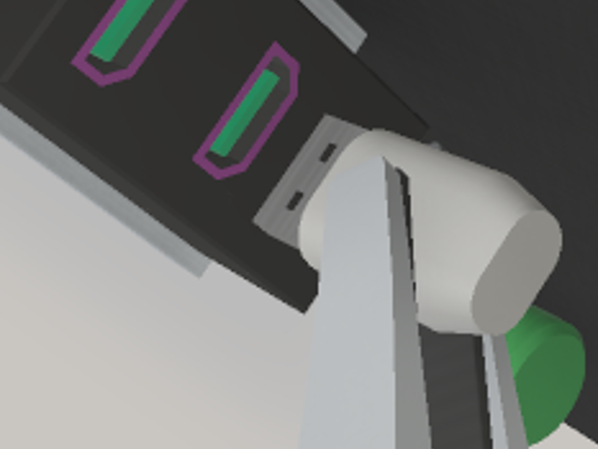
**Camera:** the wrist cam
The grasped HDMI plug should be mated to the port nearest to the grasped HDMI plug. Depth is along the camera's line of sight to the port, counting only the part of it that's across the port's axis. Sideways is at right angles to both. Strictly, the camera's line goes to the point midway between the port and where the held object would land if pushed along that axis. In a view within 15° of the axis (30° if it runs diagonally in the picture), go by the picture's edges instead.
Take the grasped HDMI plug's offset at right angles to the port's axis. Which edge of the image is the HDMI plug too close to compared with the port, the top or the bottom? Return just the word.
bottom

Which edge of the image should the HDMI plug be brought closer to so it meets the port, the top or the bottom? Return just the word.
top

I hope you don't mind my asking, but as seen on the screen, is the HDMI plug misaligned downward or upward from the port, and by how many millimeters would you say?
Downward, 4 mm

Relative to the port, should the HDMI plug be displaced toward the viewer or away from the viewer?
Away from the viewer
